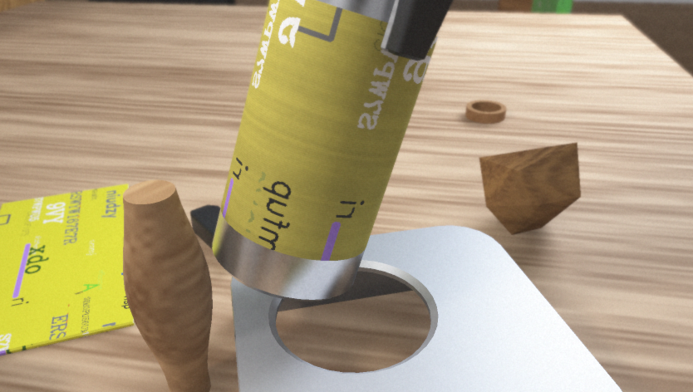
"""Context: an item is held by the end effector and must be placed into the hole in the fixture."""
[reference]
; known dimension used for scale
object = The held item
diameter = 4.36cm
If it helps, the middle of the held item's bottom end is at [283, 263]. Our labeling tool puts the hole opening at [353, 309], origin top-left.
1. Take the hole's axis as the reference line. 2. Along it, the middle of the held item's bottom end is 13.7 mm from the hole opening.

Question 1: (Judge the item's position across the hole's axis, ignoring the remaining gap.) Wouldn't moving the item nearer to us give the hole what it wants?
Yes

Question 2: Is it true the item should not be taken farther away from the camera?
Yes

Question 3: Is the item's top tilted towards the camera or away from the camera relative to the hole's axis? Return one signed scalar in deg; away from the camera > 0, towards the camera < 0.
8

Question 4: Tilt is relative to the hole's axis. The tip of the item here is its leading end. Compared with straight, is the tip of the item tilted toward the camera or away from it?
The tip is tilted 8° toward the camera.

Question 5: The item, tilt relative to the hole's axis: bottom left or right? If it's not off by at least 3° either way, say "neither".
Left

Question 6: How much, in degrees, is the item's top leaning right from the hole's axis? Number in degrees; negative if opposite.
18

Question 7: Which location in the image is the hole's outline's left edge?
[275, 313]

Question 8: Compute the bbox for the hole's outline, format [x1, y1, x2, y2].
[275, 263, 431, 367]

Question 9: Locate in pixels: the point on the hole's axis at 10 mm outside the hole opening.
[352, 283]

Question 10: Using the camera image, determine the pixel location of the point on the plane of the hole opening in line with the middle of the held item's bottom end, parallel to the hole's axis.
[286, 298]

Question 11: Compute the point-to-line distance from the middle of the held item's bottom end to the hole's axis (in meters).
0.021 m
